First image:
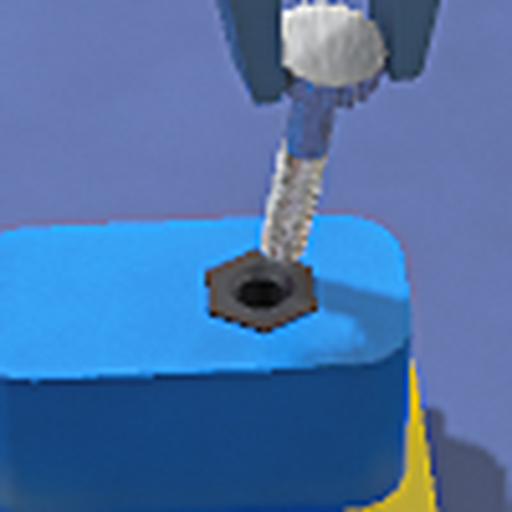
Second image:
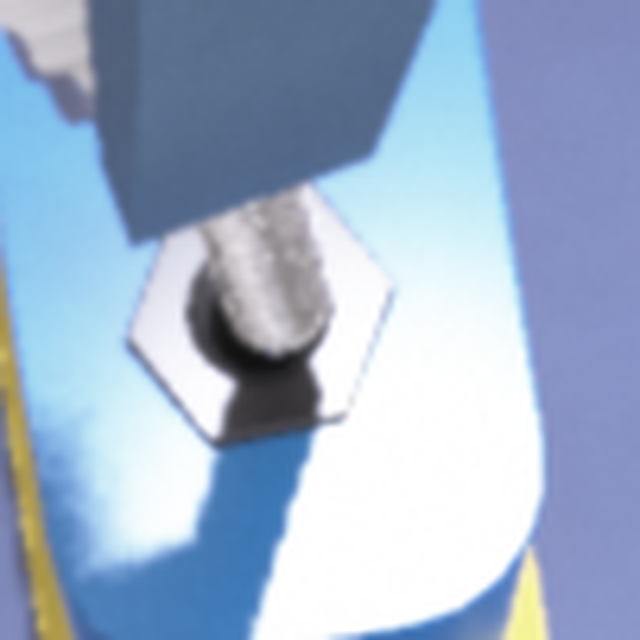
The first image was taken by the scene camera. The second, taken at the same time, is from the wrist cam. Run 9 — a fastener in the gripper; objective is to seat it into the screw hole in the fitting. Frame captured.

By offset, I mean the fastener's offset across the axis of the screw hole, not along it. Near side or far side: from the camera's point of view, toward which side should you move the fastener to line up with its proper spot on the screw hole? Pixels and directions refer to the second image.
Far side
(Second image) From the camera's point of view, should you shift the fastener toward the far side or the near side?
The far side
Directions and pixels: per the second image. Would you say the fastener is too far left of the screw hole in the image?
No
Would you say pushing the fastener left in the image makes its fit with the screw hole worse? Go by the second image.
No
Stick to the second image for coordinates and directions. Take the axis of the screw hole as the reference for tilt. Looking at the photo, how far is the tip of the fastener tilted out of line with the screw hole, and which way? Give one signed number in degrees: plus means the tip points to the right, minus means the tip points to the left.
7°
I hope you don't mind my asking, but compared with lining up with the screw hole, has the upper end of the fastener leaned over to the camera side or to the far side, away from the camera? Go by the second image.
Camera side
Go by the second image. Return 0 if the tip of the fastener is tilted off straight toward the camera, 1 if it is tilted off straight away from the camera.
1
